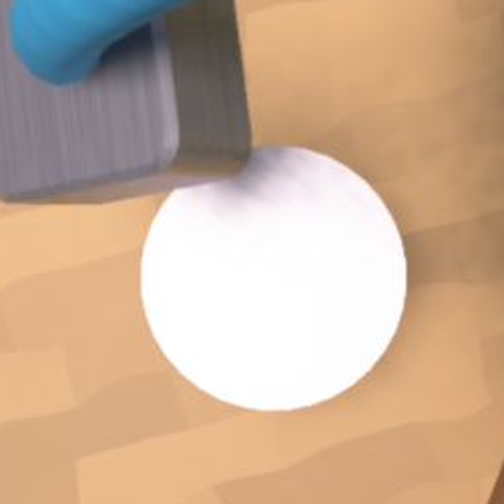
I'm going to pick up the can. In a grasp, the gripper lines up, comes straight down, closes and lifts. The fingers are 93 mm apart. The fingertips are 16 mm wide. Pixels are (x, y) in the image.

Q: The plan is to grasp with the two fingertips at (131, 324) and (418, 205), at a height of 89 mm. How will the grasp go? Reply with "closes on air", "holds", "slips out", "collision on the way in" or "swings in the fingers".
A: holds
